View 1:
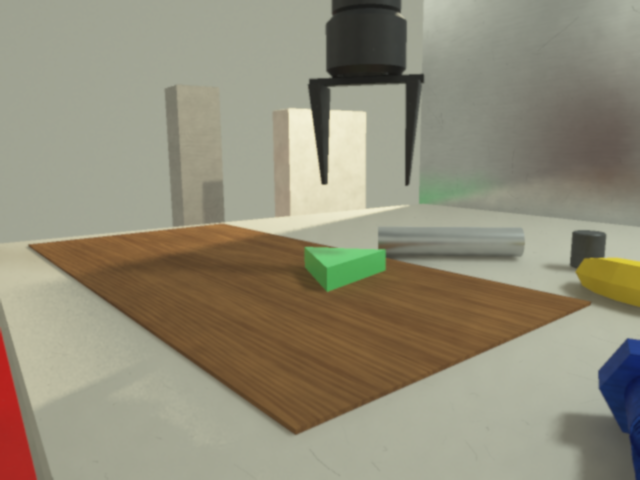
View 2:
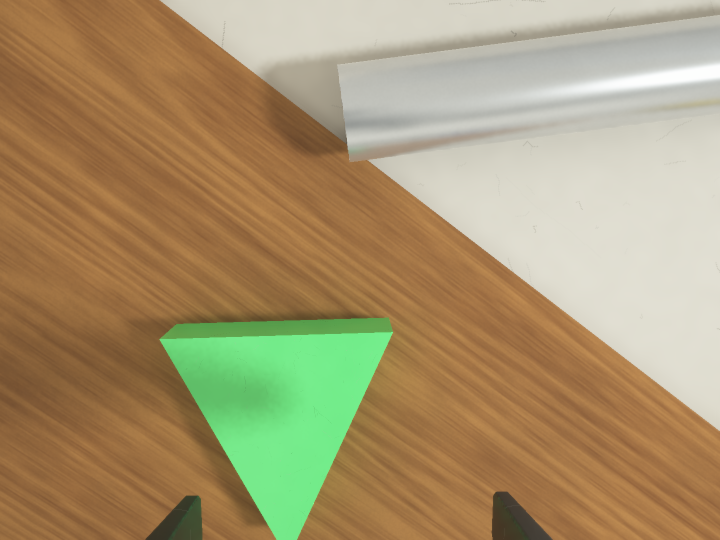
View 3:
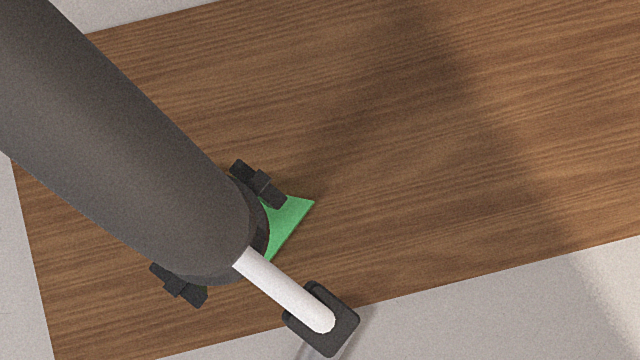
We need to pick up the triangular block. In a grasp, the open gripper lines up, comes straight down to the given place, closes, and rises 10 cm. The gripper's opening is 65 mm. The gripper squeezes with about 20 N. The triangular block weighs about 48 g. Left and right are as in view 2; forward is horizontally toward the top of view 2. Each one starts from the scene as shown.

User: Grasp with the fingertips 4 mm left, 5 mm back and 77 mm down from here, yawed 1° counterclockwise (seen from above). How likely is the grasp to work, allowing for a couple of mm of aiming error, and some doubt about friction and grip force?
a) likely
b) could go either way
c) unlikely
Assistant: c

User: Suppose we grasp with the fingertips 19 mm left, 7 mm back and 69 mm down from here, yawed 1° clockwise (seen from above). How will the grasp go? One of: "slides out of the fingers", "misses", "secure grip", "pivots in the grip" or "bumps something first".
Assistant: secure grip

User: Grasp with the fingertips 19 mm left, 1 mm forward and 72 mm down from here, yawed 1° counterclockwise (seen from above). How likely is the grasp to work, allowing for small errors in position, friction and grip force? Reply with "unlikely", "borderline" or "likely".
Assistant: borderline

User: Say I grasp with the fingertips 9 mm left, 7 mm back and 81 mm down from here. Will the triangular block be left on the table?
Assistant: Yes

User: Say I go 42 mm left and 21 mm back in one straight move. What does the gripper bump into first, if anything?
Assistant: Nothing

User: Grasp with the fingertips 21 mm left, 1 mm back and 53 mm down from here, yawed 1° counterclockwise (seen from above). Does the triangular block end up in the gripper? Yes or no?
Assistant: No

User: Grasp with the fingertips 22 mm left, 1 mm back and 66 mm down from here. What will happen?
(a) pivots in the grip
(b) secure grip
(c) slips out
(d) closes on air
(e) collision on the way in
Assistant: b

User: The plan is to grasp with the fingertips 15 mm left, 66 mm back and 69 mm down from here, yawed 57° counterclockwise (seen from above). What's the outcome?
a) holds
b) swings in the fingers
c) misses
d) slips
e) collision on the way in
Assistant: c
